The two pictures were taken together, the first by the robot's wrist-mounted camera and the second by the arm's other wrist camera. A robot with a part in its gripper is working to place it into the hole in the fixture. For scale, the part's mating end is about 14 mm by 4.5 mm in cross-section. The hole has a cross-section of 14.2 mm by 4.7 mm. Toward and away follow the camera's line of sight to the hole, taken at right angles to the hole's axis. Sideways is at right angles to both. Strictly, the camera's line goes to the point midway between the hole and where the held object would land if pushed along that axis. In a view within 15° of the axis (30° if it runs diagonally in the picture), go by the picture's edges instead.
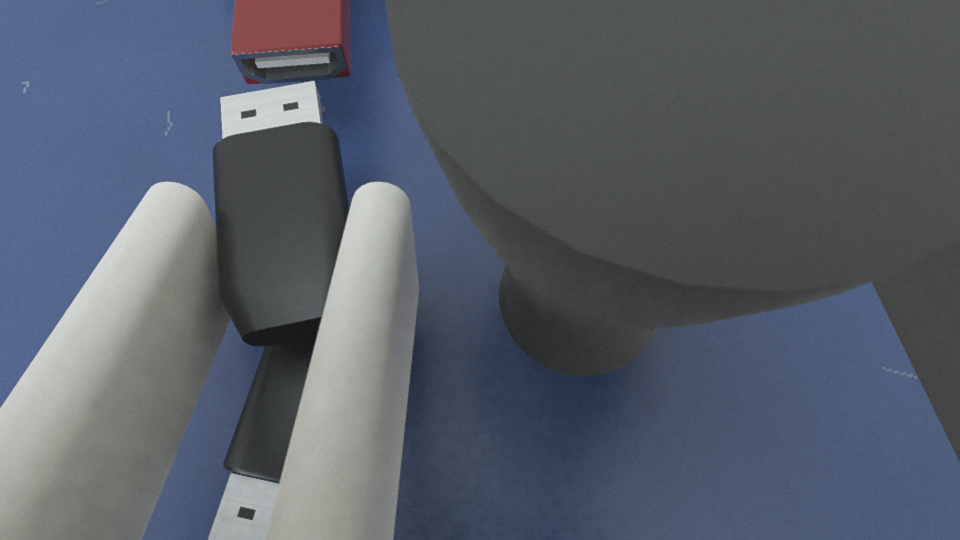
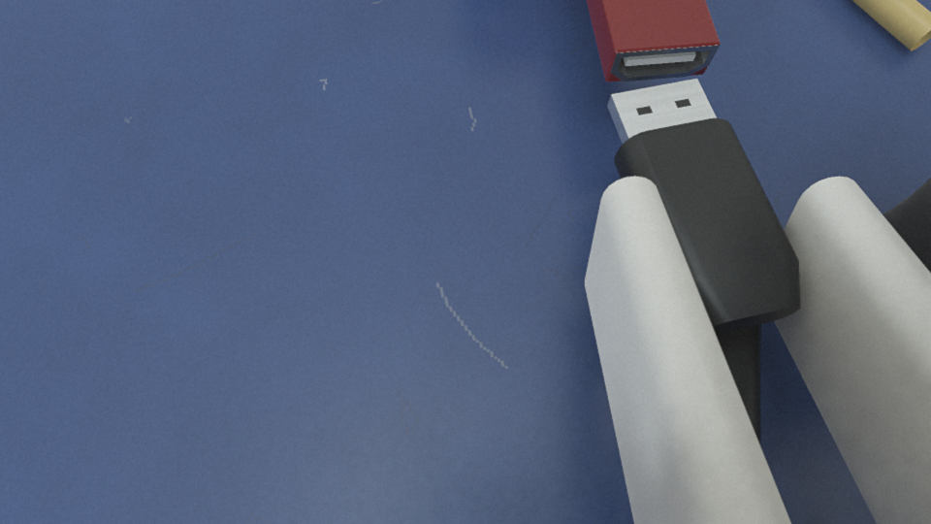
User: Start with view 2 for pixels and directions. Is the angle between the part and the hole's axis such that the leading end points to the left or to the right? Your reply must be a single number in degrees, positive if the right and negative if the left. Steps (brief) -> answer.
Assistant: Leading end at (649, 95)
30 mm back along its center line: (724, 264)
If it were straight, that would be at (697, 270)
The difference has a component of 28.0 px to the right
At about 7.85 px/mm, that's 28.0 / 7.85 = 3.6 mm
Its tail end leans asin(3.6 / 30) = 7° that way, so its leading end points to the left
Answer: -7
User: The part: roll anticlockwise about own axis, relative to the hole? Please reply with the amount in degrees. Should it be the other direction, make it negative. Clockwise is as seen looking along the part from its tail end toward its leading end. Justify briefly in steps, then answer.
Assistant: Across its leading end, its midline runs from (607, 102) to (691, 87)
Matched to the hole, that would run from (607, 102) to (691, 87)
So it's rolled about 0°
Answer: 0
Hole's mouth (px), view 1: (292, 66)
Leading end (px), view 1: (272, 97)
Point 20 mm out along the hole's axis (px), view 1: (288, 175)
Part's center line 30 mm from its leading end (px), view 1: (290, 272)
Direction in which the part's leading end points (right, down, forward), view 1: [-0.22, -0.89, 0.40]
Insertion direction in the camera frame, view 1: [-0.09, -0.92, 0.39]
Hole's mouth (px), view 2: (661, 64)
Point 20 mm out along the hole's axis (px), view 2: (692, 170)
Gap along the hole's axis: 5.4 mm
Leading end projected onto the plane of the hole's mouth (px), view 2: (642, 67)
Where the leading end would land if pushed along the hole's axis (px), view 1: (273, 69)
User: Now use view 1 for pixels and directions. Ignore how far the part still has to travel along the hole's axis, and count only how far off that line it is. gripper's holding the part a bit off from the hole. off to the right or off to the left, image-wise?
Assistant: to the left
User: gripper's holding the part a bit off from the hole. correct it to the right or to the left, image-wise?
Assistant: to the right
